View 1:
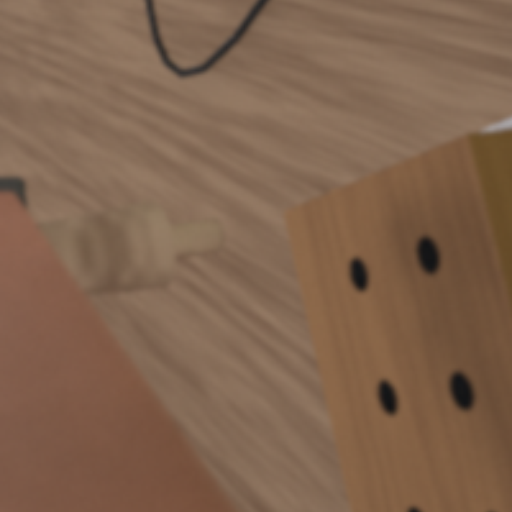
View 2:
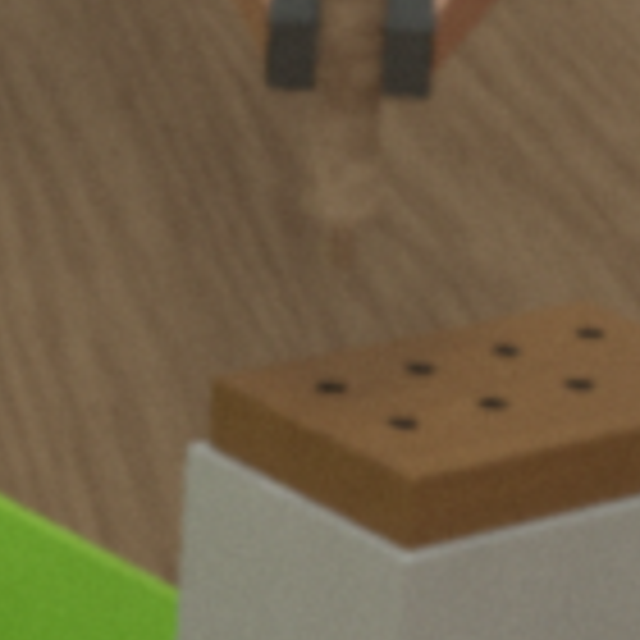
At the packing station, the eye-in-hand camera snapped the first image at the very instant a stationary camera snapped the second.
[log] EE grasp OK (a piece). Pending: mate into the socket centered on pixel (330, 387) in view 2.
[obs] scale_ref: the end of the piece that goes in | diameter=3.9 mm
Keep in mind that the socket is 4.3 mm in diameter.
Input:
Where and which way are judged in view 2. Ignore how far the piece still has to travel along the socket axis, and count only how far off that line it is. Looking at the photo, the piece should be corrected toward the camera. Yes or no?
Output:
No

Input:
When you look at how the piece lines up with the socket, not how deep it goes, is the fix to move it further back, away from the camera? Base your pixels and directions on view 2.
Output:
Yes
